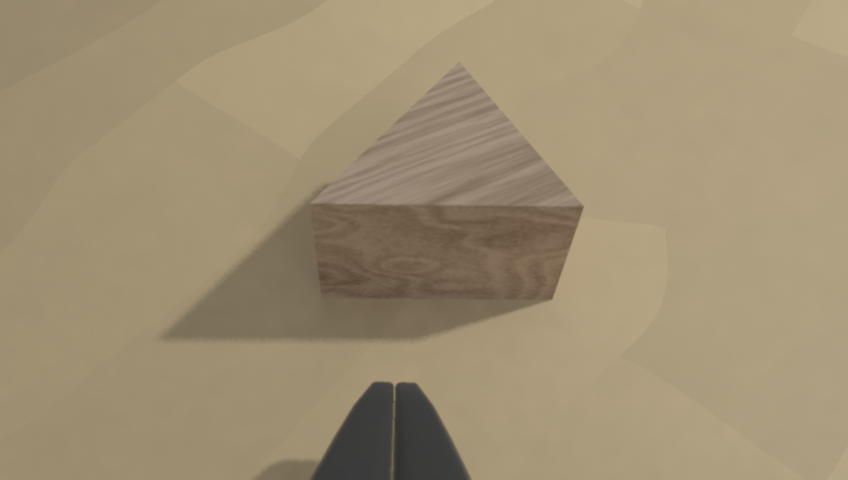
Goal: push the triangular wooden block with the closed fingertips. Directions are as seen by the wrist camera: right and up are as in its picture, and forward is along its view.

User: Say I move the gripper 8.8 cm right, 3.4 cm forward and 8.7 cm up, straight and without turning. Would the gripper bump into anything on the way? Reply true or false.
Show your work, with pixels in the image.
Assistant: Path of the gripper's tip: (394, 400) to (741, 34)
Height above the table: 1.9 cm to 4.8 cm
After 5.2 cm, a finger hits the triangular wooden block at (541, 219).
Answer: true
